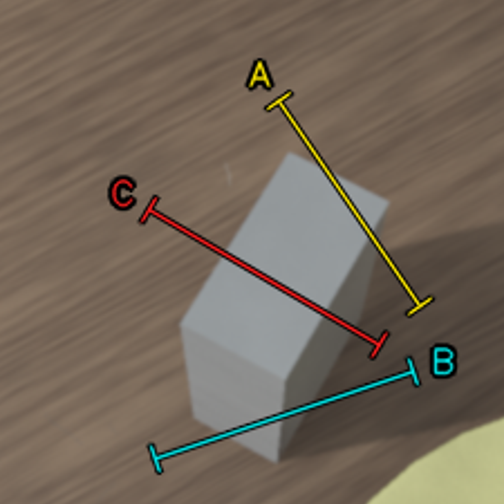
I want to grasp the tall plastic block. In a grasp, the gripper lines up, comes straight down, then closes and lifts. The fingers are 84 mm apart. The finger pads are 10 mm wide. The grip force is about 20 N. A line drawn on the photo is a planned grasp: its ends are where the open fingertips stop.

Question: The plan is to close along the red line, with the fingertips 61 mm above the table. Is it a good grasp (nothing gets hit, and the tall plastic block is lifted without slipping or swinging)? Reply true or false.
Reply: true
